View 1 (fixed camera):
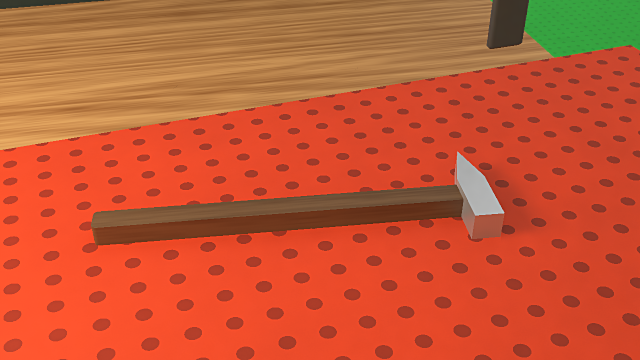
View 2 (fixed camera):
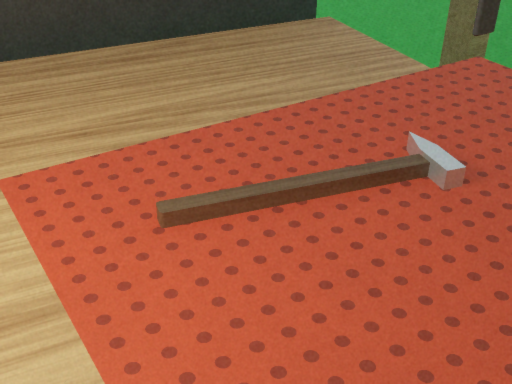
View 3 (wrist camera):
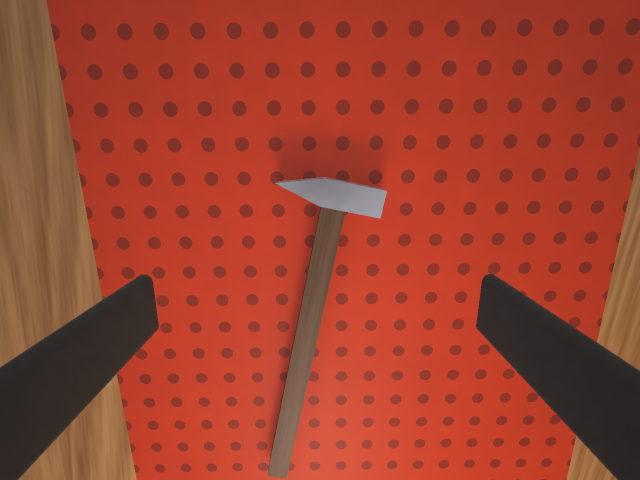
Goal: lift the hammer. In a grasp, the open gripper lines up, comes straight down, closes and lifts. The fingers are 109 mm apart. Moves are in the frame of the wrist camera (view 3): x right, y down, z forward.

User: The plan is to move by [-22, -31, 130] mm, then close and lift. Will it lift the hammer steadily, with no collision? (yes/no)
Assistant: no

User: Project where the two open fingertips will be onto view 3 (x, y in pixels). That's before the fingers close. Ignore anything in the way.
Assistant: [216, 226] and [363, 226]

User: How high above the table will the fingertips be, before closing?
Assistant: 13 mm

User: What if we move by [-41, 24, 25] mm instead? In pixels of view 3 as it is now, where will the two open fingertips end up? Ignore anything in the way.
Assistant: [88, 347] and [349, 346]

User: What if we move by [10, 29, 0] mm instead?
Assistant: [187, 389] and [506, 387]
